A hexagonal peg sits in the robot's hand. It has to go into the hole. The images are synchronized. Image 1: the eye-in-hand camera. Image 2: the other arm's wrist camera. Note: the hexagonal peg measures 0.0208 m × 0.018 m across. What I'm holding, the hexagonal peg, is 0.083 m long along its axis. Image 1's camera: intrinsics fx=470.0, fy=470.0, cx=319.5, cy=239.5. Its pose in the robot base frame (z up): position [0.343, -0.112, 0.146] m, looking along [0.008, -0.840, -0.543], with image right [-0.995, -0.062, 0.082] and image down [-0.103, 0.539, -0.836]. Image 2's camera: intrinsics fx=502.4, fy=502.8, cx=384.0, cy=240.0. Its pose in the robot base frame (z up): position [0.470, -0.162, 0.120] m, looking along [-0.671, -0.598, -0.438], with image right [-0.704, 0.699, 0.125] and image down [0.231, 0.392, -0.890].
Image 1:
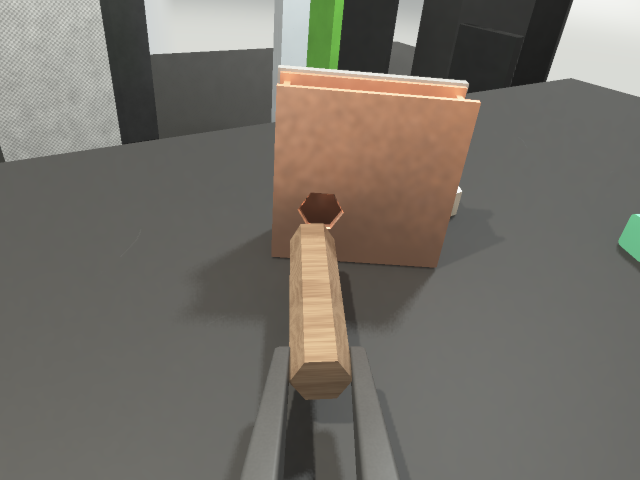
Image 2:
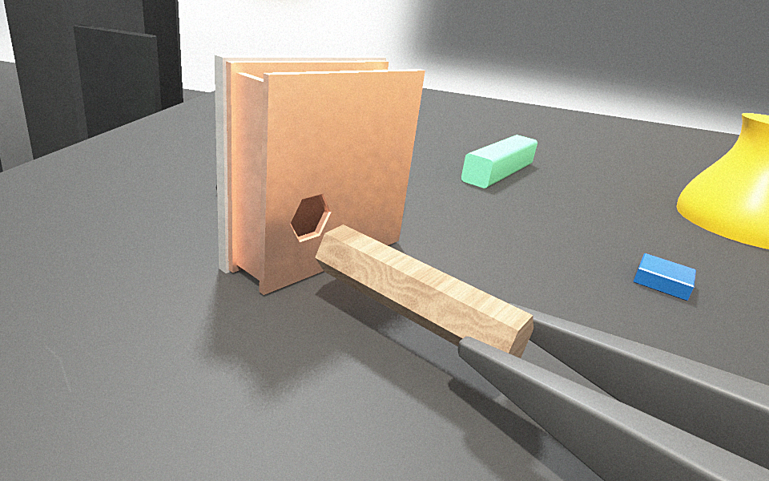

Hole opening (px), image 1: (320, 211)
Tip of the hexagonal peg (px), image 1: (312, 240)
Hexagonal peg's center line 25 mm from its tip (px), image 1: (314, 272)
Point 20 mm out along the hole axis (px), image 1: (320, 232)
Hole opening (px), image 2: (311, 217)
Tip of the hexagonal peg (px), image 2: (333, 248)
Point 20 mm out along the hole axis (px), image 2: (344, 235)
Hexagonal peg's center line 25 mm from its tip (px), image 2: (381, 272)
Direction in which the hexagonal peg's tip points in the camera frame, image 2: [-0.77, -0.37, 0.52]
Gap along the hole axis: 1.83 cm
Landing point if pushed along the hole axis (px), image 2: (304, 231)
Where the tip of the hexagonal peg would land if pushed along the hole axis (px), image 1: (312, 220)
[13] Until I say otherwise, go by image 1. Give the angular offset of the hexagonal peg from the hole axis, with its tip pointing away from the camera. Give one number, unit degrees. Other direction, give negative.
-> 0
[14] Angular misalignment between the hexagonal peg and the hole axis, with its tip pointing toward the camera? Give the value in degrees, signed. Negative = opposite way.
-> 0
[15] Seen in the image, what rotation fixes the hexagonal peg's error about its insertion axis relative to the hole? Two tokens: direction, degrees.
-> clockwise 5
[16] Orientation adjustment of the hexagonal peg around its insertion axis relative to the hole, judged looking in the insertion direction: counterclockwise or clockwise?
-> clockwise
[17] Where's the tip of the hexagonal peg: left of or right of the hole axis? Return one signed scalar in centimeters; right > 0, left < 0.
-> -0.40
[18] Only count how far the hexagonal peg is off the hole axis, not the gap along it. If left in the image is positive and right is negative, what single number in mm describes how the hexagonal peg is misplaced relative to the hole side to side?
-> +4.0 mm
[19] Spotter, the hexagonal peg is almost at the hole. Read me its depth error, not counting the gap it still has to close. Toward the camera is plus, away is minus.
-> -5.2 mm
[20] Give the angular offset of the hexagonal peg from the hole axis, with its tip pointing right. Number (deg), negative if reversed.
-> -3
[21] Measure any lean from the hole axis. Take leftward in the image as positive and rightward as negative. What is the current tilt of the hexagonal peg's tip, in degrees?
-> 3°
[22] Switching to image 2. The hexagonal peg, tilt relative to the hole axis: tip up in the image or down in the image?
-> Down
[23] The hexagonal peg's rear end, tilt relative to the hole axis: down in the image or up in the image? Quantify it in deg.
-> Up, 2°
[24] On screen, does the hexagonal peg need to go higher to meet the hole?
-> Yes
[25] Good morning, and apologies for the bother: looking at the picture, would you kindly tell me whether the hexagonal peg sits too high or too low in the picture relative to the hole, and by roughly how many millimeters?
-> Too low, by 6.6 mm
